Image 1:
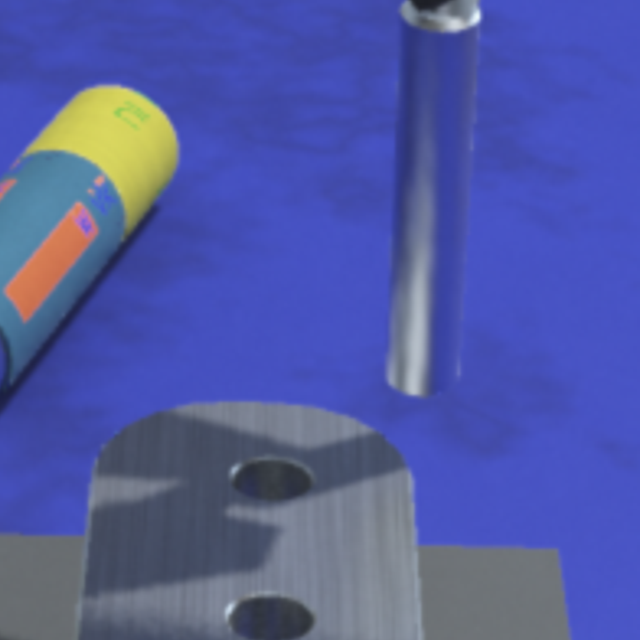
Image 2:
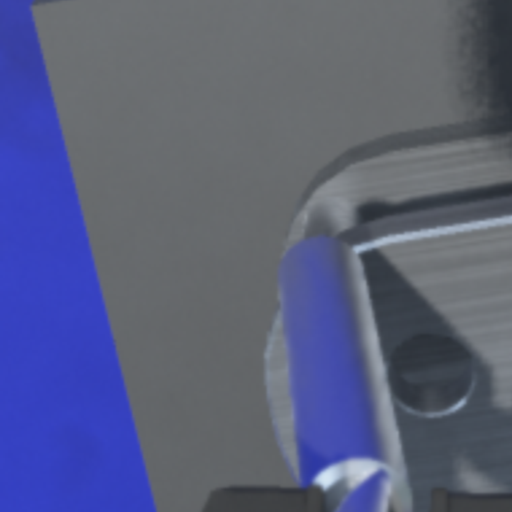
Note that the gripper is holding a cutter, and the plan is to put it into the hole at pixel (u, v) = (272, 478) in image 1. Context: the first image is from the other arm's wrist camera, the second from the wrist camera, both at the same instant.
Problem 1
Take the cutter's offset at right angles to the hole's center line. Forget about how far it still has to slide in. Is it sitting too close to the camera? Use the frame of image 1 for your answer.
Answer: No

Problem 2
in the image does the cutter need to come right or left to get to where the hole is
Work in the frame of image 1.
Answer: left

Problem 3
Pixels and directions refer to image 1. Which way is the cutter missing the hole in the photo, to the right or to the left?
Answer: It's missing it to the right.

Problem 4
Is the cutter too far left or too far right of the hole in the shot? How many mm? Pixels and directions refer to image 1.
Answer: Right, 11.9 mm

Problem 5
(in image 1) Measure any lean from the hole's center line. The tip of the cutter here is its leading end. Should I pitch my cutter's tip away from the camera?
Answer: No.

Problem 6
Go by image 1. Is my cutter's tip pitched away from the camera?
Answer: Yes.

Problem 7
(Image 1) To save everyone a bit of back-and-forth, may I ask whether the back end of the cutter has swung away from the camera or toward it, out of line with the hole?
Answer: Toward
